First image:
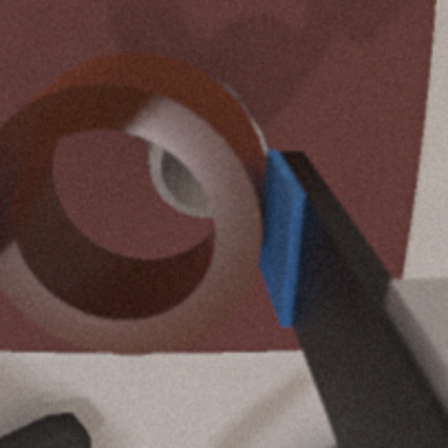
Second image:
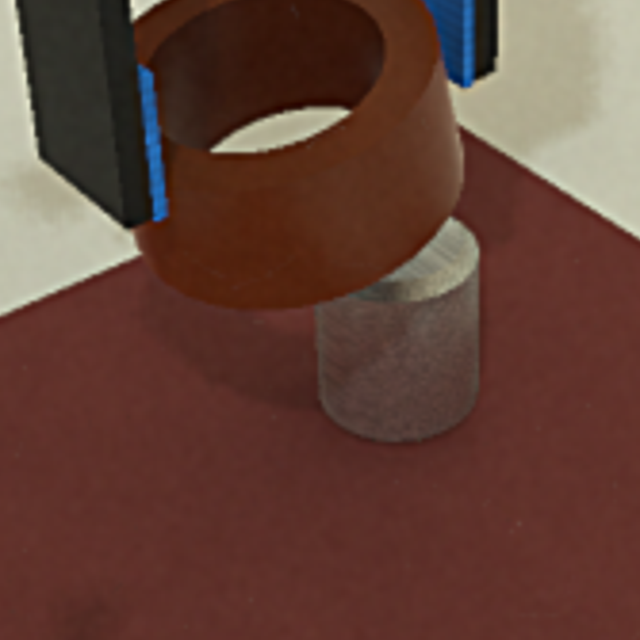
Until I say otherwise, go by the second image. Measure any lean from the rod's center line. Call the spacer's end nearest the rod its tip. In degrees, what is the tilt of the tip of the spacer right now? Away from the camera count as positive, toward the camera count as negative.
+9.2°

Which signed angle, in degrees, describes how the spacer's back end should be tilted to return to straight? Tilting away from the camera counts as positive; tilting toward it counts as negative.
+9.2°

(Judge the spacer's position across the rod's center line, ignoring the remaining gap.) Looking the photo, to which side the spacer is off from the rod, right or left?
Left

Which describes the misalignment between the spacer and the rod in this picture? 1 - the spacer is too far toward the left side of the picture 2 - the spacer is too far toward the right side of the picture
1

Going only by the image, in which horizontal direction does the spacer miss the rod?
Leftward

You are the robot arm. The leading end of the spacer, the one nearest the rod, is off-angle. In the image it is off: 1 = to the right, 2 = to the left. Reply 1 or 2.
1

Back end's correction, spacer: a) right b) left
a

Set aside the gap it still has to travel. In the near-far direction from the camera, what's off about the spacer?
It's too near the camera.

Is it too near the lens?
Yes
